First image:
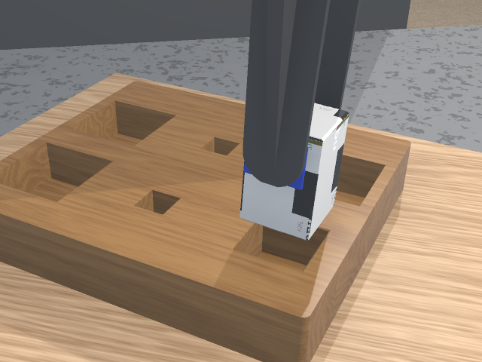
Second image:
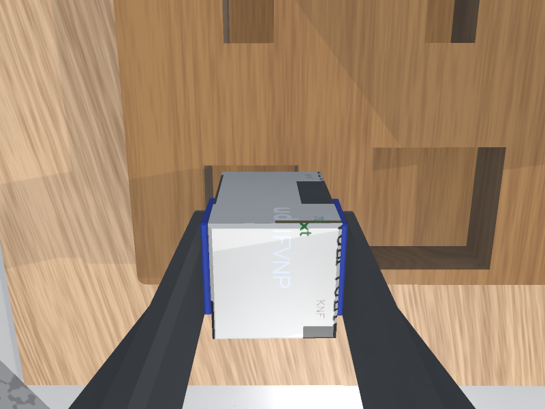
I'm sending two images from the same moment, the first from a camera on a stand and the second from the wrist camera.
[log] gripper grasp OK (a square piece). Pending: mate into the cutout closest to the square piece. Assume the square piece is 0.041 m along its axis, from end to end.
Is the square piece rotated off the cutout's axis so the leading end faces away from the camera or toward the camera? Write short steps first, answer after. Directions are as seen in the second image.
Leading end at [271, 216]
30 mm back along its center line: [273, 262]
If it were straight, that would be at [270, 258]
The difference has a component of 4.7 px away from the camera
At about 4.05 px/mm, that's 4.7 / 4.05 = 1.2 mm
Its rear end leans asin(1.2 / 30) = 2° that way, so its leading end points toward the camera
=> Toward
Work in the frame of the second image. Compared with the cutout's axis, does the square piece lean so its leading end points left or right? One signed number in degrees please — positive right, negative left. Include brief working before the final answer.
Leading end at [271, 216]
30 mm back along its center line: [273, 262]
If it were straight, that would be at [270, 258]
The difference has a component of 3.8 px right
At about 4.37 px/mm, that's 3.8 / 4.37 = 0.9 mm
Its rear end leans asin(0.9 / 30) = 2° that way, so its leading end points left
=> -2
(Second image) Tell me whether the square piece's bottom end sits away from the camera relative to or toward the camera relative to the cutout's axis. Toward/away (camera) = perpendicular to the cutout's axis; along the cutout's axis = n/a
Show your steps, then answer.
The second image: leading end at [271, 216], cutout at [251, 210]
The first image: leading end at [287, 213], cutout at [281, 239]
Let g be the gap along the axis, d the offset away from the second image's camera, and s the offset to the right in the second image
s ≈ 6.1 mm
In the second image it looks 0.9 mm out along the axis: 0.3 g + 0.95 d - 0.06 s = 0.9
In the first image it looks 10.0 mm out along the axis: 0.81 g - 0.26 d + 0.53 s = 10.0
Solving: g = 8.0 mm, d = -1.2 mm
=> Toward
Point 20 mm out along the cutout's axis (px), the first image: [284, 194]
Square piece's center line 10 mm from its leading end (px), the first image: [290, 190]
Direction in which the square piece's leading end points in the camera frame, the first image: [-0.06, 0.86, 0.51]
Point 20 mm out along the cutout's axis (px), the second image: [247, 233]
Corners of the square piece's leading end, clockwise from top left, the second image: [225, 173], [317, 173], [314, 257], [227, 257]
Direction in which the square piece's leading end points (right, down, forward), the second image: [-0.02, -0.33, 0.94]
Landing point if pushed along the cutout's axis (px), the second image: [271, 208]
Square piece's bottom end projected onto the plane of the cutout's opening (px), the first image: [286, 230]
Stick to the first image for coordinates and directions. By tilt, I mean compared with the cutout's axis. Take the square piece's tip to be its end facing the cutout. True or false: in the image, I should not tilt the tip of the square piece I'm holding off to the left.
True
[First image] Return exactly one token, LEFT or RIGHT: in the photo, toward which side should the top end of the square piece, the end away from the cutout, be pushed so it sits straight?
LEFT
